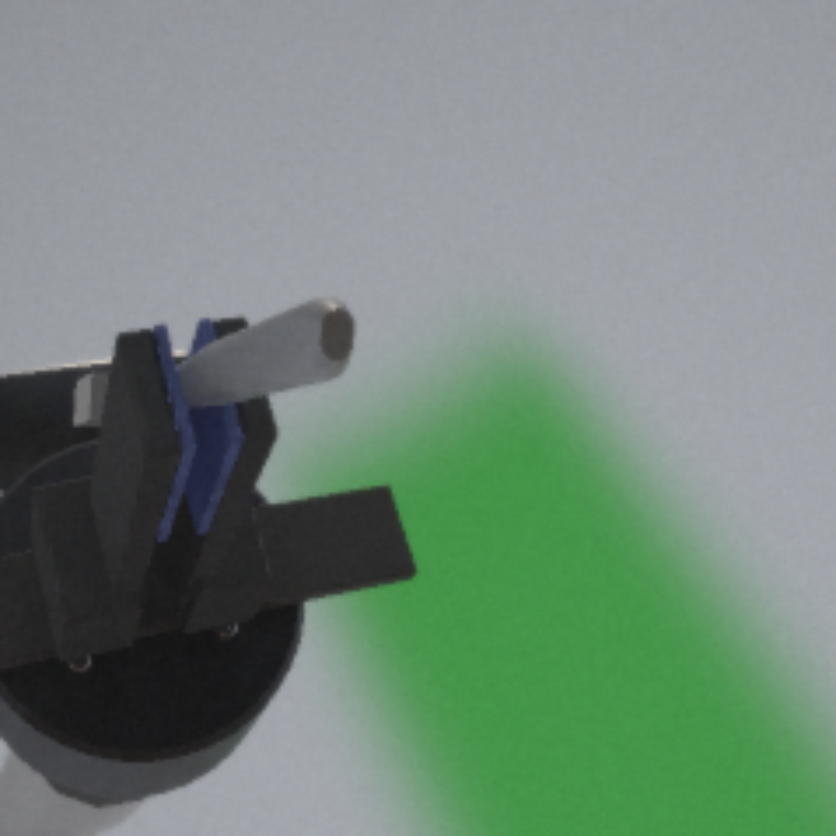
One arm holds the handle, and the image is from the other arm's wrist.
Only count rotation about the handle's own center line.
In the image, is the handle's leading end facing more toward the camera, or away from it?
toward
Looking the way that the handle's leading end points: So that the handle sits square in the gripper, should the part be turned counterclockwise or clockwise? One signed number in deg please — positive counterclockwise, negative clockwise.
-12
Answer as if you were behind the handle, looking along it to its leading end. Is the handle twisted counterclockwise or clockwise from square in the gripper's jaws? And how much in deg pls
counterclockwise, 12 degrees
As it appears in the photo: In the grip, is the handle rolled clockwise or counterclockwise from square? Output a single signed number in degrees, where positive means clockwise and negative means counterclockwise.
+12
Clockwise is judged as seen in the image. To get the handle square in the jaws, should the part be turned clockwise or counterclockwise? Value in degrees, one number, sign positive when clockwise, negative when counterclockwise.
-12
